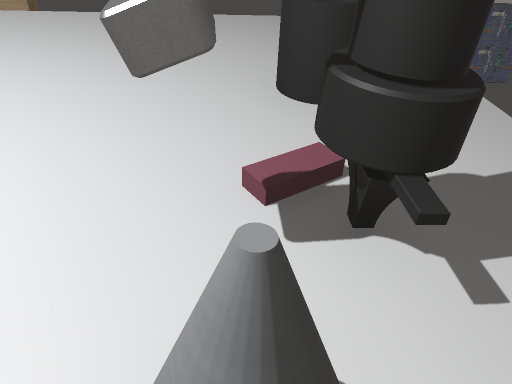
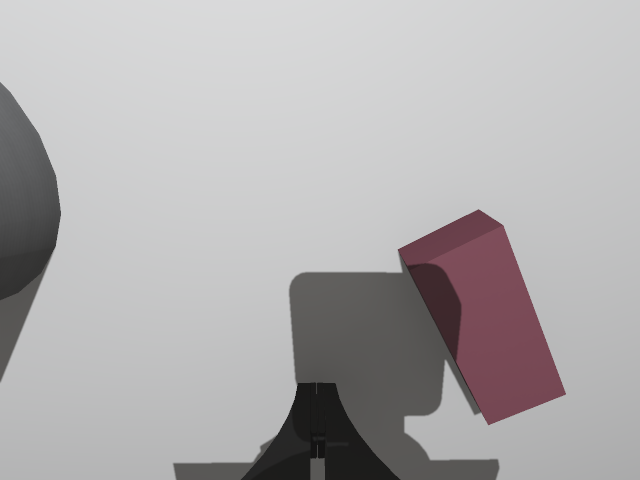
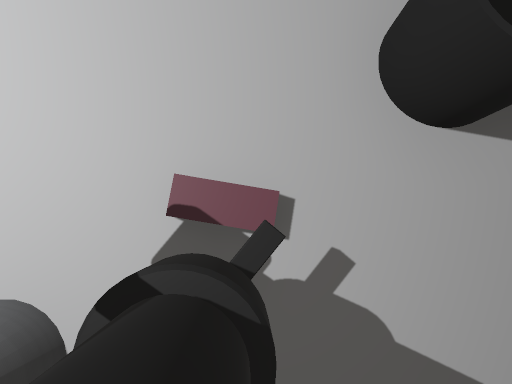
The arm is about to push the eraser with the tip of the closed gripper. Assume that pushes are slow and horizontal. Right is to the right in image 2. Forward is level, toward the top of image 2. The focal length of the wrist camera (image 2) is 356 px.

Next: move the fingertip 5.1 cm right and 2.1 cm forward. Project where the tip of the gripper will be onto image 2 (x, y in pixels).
(490, 334)

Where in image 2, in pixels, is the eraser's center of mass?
(483, 323)

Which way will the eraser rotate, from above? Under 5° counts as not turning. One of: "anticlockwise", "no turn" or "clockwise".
anticlockwise

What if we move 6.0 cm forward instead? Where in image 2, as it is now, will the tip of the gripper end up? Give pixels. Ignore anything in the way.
(315, 208)

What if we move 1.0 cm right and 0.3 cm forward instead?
(348, 385)

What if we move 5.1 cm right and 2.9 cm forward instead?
(492, 313)

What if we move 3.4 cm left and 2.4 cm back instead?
(213, 452)
